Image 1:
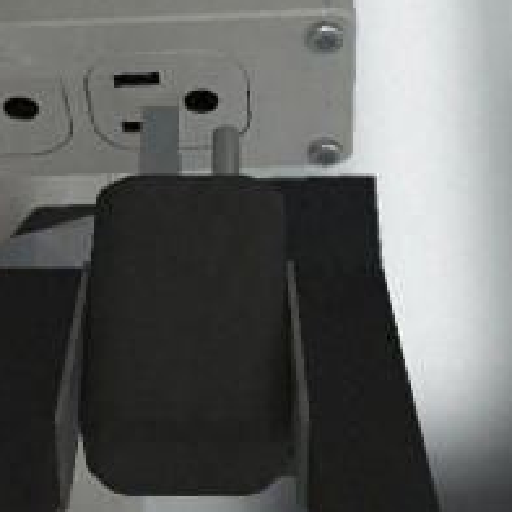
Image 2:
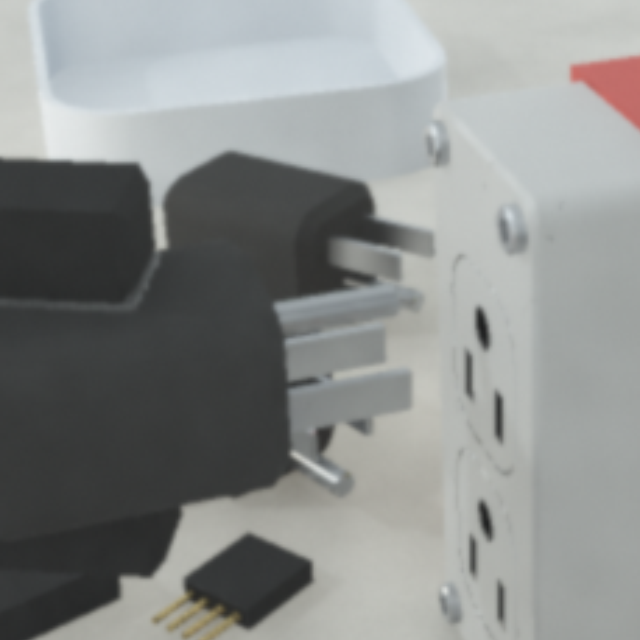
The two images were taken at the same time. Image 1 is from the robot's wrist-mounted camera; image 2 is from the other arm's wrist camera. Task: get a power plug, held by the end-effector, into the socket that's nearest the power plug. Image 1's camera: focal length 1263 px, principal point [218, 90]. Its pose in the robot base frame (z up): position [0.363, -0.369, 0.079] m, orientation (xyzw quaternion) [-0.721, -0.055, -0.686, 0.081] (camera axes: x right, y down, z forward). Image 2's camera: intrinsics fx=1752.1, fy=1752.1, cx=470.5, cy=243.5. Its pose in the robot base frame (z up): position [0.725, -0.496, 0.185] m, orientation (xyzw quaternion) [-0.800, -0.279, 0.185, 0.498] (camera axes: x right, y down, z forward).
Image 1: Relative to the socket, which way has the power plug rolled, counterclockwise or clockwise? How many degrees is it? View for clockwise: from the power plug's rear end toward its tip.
clockwise, 3°

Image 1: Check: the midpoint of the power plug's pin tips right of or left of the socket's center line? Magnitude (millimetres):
right, 4.3 mm

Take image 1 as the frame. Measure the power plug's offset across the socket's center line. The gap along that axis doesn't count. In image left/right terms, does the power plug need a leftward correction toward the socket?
Yes

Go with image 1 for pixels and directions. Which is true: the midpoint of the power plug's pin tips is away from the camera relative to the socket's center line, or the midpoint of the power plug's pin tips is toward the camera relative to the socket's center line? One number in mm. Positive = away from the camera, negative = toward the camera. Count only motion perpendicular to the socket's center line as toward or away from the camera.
-5.0

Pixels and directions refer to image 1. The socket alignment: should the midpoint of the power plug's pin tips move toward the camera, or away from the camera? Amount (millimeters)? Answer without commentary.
away, 5.0 mm

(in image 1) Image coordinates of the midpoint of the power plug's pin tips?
[192, 132]

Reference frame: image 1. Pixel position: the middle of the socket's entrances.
[168, 102]

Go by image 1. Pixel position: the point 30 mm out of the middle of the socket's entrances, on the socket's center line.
[163, 237]

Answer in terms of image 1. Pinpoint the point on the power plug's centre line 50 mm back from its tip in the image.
[187, 391]

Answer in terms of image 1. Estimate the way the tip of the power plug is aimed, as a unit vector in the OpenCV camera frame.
[0.00, -0.74, 0.68]

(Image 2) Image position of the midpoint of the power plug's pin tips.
[397, 334]

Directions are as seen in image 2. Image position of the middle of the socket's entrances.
[482, 364]

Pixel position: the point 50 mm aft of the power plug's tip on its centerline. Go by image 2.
[41, 399]

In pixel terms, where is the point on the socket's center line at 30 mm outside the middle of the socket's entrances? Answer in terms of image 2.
[278, 403]

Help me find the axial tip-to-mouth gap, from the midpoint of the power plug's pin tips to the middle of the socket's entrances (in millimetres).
11.2 mm

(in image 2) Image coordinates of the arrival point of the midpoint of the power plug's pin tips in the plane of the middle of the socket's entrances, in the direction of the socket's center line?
[471, 320]

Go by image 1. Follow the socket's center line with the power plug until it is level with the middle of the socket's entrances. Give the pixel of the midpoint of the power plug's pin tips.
[193, 84]

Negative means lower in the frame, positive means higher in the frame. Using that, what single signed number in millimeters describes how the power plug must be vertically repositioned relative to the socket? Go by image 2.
-6.4 mm
